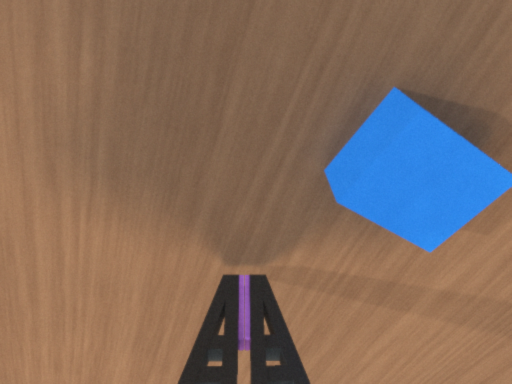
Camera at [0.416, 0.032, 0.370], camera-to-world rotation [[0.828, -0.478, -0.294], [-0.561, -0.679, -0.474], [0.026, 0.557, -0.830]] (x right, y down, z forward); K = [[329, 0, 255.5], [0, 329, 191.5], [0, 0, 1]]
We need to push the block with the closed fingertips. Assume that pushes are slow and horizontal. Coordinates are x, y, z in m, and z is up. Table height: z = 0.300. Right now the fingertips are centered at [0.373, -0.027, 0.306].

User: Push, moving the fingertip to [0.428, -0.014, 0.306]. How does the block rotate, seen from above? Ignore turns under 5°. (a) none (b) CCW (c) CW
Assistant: c

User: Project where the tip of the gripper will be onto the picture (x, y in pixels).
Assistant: [414, 146]

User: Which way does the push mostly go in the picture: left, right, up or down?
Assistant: right
